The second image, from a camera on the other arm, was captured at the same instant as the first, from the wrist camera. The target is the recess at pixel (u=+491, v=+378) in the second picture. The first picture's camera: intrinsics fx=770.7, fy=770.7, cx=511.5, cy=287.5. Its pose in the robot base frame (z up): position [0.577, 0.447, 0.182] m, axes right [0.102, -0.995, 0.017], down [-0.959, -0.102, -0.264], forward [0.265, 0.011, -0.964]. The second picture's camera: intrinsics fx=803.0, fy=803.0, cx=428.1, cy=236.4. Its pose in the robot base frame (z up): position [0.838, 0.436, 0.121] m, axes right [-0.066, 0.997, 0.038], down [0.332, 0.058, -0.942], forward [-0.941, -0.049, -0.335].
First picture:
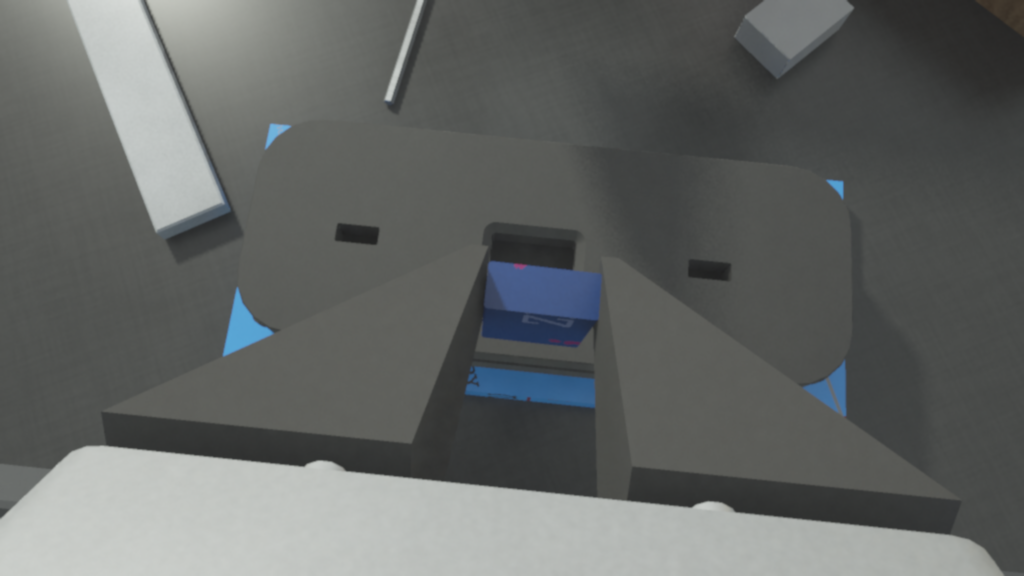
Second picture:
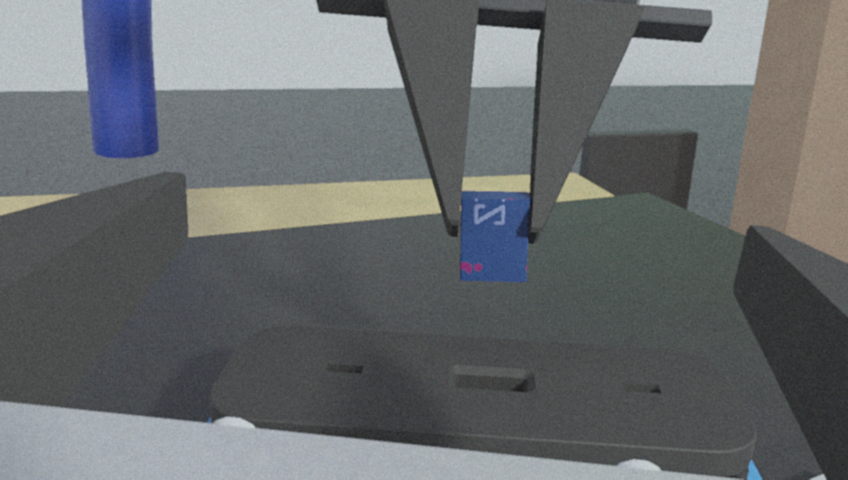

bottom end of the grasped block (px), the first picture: (531, 322)
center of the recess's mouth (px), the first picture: (533, 252)
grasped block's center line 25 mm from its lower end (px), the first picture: (543, 291)
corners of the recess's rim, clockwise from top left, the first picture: (492, 229), (577, 238), (574, 275), (487, 266)
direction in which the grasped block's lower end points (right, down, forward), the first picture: [-0.05, 0.26, 0.96]
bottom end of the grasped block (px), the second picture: (492, 276)
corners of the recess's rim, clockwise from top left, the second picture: (456, 367), (527, 372), (529, 388), (455, 383)
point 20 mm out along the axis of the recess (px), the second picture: (496, 314)
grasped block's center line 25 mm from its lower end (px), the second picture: (495, 196)
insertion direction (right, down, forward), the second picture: [-0.04, 0.94, 0.33]
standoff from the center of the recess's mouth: 22 mm
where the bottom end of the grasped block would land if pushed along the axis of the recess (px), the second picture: (488, 342)
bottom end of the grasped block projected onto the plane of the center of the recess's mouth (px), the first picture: (527, 343)
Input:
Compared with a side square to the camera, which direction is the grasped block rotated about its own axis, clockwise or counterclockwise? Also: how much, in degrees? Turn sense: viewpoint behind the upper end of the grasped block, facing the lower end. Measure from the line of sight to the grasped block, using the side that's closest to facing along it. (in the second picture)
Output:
counterclockwise, 1.2°
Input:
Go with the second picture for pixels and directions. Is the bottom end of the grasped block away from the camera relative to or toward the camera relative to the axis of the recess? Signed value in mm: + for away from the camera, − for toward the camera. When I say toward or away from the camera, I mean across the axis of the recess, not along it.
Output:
22
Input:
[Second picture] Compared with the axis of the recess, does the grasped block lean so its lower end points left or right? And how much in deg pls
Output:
right, 2.2°
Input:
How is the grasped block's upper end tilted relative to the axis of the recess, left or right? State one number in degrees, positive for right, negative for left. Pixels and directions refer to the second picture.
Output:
-2.2
